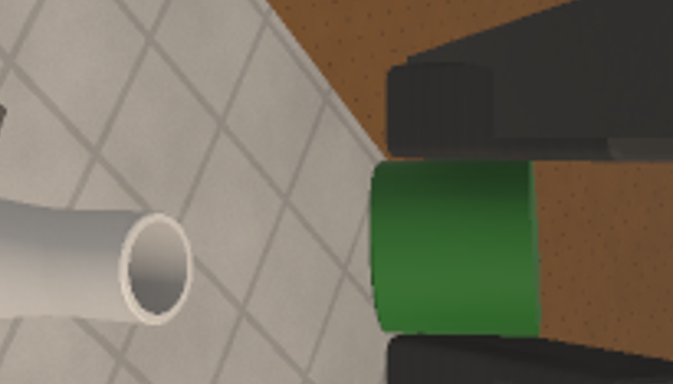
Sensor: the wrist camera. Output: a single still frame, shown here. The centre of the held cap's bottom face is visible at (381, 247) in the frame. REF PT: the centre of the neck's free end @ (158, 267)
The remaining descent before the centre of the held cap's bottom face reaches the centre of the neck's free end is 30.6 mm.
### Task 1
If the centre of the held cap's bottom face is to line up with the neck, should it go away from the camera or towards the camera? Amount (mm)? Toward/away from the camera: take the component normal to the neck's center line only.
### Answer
2.6 mm away

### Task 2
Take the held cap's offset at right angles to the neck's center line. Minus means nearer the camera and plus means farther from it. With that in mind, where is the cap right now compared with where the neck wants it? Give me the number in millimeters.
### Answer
-2.6 mm

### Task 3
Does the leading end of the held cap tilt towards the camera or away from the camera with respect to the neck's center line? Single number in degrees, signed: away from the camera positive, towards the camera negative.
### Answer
-22.7

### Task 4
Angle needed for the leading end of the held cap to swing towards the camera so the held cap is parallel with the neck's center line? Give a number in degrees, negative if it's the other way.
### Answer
-22.7

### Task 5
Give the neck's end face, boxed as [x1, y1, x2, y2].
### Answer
[121, 211, 193, 324]

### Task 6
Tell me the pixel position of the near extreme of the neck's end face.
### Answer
(121, 266)

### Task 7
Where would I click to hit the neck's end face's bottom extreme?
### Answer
(156, 324)

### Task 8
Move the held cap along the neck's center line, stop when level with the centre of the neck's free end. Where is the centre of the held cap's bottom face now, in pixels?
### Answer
(145, 238)

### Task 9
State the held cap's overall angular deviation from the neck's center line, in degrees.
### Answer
22.9
